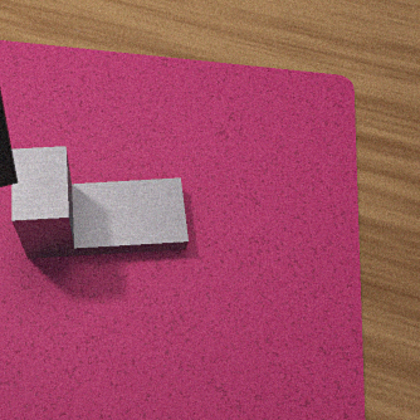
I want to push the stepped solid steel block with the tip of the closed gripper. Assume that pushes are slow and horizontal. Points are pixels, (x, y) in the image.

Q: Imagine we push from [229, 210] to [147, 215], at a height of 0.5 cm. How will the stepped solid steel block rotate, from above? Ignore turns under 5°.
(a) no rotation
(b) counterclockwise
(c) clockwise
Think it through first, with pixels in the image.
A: In the image, it goes mostly left.
The center of mass is at [75, 209]. Projected to the push's height, it's at [76, 219].
The push's line passes through the center of mass.
Pushing left, through the center of mass, slides it with almost no turn.
Answer: a
